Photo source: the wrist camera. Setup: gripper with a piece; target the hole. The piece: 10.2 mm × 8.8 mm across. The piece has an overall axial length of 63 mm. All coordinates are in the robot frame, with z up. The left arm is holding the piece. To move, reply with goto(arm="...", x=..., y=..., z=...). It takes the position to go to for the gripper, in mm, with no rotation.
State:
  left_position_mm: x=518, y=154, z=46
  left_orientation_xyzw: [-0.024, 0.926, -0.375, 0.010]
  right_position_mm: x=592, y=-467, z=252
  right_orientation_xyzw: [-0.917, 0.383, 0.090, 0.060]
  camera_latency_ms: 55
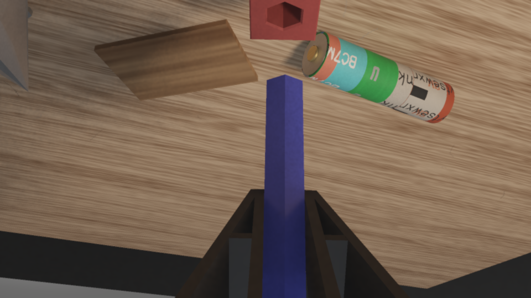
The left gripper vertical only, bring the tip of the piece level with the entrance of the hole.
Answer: goto(arm="left", x=518, y=154, z=24)

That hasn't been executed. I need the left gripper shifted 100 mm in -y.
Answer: goto(arm="left", x=518, y=54, z=46)

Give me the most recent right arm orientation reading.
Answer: [-0.917, 0.383, 0.090, 0.060]
